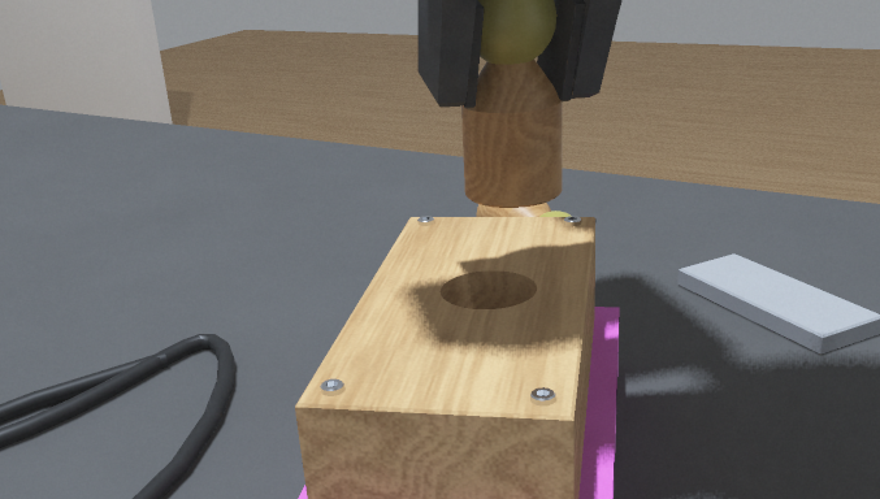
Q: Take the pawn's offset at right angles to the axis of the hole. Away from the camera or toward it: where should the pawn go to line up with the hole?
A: Toward it

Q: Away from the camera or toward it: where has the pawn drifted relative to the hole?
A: Away from it

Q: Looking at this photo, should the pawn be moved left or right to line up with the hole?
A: It should be moved left.

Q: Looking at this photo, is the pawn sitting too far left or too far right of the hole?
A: It's sitting too far right.

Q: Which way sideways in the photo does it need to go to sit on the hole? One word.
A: left
